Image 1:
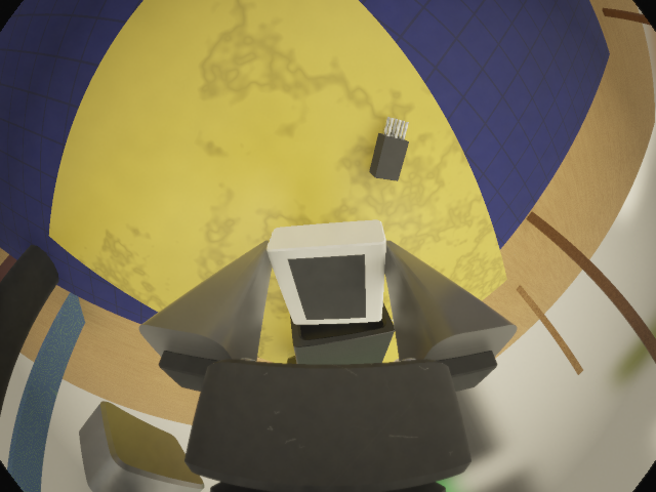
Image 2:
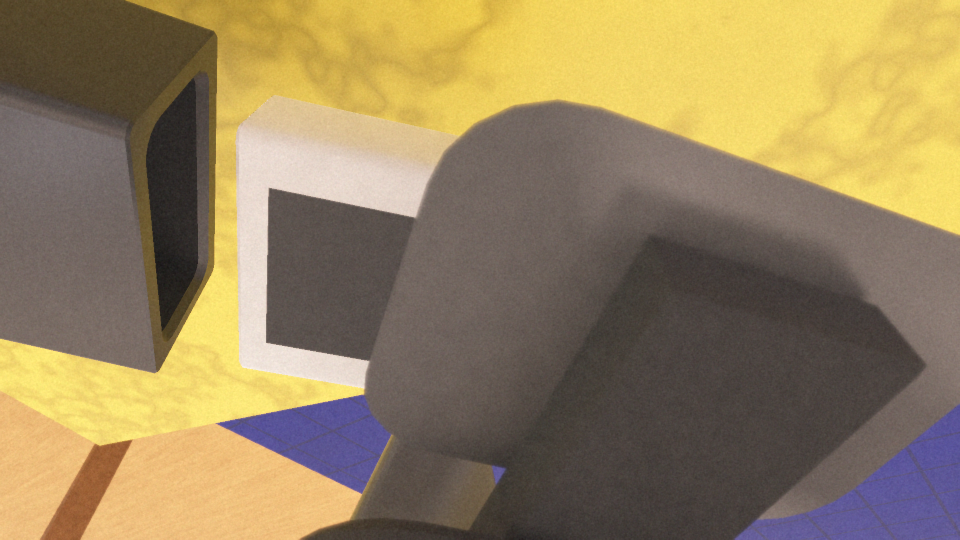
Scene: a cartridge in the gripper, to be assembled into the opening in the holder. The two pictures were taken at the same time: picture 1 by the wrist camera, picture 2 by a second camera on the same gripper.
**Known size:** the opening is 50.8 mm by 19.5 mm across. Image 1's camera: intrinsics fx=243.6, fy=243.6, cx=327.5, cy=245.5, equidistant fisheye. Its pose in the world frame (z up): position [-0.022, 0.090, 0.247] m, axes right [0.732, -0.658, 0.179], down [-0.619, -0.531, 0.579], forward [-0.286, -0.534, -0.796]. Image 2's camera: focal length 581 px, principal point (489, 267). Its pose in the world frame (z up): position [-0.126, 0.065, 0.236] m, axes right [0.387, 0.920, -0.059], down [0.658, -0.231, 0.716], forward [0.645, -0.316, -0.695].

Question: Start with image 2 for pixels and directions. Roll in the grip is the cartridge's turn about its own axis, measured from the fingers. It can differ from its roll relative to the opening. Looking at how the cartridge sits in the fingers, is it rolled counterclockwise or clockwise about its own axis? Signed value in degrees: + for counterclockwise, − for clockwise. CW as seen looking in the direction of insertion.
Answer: -3
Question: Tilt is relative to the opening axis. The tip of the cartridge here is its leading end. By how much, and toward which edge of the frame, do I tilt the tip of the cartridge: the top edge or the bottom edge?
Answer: 5° toward the top edge
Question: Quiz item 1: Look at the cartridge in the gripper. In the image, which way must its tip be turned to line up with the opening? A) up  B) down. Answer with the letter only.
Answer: A
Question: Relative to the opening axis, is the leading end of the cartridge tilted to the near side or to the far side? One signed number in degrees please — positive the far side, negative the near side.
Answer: 6
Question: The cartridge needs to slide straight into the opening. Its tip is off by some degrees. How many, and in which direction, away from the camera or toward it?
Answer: 6 degrees, away from the camera.
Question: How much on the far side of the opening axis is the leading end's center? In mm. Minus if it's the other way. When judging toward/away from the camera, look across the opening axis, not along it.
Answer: -5
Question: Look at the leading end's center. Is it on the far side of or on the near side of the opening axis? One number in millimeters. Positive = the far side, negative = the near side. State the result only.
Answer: -5
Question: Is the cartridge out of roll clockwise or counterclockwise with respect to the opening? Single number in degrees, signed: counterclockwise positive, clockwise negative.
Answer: -13
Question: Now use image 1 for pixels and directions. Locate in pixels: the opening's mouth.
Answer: (341, 320)
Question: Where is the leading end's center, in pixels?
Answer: (337, 311)
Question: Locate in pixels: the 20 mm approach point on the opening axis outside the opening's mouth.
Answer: (343, 298)
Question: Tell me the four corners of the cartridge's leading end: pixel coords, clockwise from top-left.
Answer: (297, 301), (378, 298), (380, 320), (294, 324)
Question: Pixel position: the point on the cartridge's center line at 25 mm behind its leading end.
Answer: (332, 280)
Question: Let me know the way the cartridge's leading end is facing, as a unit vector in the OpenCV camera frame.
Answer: [0.12, 0.78, 0.61]
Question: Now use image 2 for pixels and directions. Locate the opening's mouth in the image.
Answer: (184, 220)
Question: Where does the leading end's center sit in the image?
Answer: (255, 239)
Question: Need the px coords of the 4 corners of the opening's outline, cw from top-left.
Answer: (205, 71), (205, 271), (166, 341), (149, 139)
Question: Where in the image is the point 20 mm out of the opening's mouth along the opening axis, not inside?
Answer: (295, 251)
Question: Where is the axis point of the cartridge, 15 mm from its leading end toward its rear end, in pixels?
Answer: (340, 255)
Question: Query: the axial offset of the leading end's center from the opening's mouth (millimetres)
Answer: 13
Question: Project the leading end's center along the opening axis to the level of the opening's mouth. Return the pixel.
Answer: (175, 217)
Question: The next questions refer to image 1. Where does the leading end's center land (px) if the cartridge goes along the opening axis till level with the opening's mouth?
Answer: (336, 325)
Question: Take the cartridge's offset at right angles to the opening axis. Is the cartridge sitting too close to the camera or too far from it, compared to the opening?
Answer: Too close
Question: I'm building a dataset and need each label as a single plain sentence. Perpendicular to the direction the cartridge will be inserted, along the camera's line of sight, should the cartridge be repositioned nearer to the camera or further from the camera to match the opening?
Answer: It should be repositioned further from the camera.
